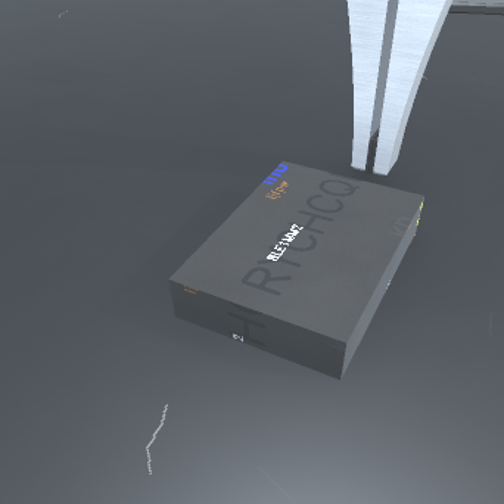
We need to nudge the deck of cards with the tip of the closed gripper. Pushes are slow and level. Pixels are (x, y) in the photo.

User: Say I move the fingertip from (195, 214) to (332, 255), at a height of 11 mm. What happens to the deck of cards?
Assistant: It slides along with almost no turn.
